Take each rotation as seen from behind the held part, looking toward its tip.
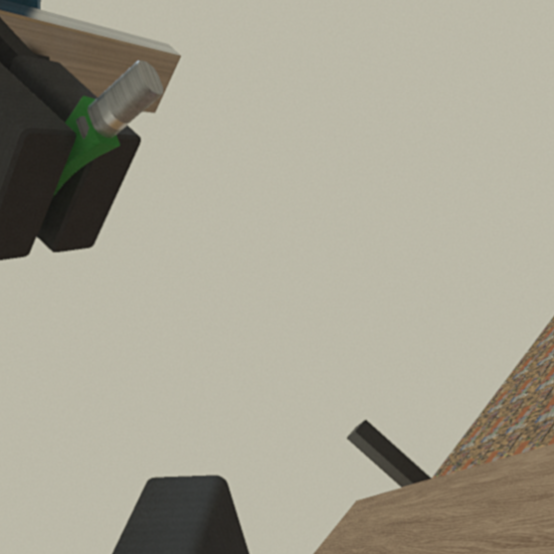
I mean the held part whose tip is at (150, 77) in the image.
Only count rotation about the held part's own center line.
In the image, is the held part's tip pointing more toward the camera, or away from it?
toward
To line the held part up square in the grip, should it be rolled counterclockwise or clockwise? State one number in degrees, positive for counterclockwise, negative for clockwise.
-10
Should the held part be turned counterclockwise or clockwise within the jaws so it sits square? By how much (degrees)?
10° clockwise
